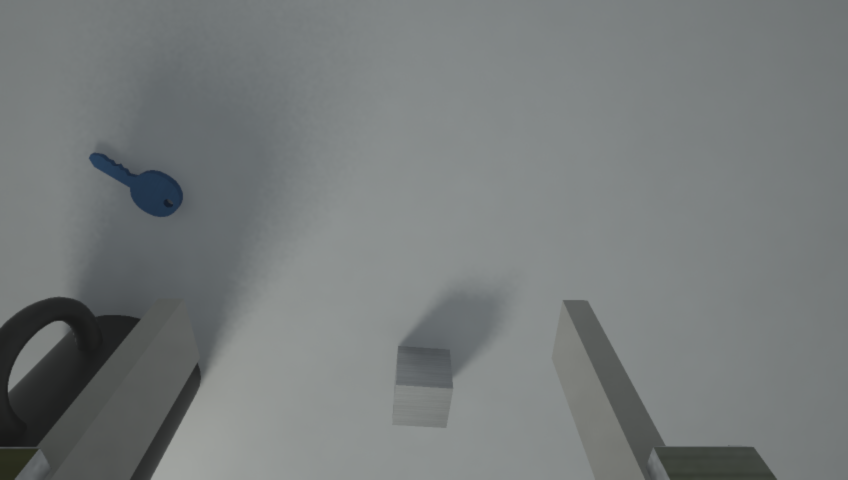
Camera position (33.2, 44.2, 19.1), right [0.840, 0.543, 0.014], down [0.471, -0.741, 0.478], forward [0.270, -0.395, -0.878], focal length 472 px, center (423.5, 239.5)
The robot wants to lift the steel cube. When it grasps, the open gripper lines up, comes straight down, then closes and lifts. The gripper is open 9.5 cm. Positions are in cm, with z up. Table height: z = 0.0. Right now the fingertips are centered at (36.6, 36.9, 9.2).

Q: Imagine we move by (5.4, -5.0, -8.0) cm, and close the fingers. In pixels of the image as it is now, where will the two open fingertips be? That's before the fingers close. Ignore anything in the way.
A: (334, 335) and (530, 336)

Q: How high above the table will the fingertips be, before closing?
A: 1.2 cm

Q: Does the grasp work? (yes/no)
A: no
